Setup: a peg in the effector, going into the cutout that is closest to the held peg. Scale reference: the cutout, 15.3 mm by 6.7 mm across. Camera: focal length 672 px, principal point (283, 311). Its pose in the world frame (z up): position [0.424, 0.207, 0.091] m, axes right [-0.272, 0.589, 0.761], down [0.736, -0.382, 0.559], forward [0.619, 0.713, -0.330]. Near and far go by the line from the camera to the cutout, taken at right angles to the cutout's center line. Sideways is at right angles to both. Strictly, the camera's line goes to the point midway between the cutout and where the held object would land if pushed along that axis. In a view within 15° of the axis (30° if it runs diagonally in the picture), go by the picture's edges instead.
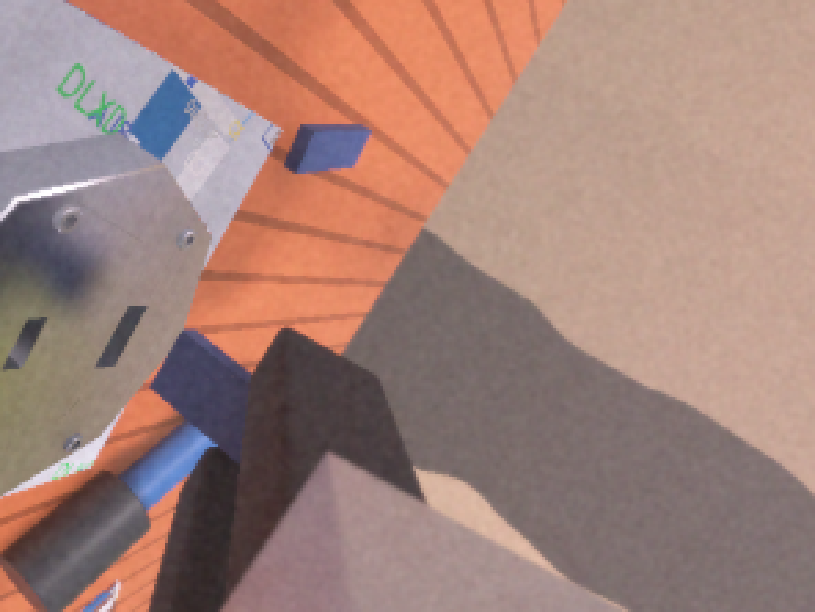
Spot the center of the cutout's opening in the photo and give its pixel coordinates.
(121, 337)

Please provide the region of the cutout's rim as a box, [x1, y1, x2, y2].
[93, 306, 148, 368]

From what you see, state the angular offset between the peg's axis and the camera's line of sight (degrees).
66 degrees

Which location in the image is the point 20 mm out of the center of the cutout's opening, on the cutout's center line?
(191, 395)

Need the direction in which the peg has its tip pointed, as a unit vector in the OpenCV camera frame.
[-0.76, -0.56, 0.33]

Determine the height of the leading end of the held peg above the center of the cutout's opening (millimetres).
12 mm

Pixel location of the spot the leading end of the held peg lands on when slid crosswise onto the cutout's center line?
(163, 372)

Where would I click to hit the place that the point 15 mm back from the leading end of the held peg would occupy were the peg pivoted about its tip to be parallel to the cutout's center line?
(228, 403)

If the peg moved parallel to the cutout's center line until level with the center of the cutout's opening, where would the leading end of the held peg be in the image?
(129, 322)

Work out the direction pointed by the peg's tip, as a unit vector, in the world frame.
[0.00, 0.00, -1.00]

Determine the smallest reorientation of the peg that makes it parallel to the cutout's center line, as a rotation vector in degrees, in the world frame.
[0, 0, 0]

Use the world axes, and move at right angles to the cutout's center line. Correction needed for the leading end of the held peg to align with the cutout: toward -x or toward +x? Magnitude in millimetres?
+x, 3 mm

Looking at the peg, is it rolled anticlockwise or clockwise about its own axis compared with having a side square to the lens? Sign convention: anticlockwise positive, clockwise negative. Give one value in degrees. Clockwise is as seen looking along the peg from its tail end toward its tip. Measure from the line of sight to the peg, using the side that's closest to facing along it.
24

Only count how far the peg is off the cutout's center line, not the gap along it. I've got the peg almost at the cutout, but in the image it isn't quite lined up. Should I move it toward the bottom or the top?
bottom

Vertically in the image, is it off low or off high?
High
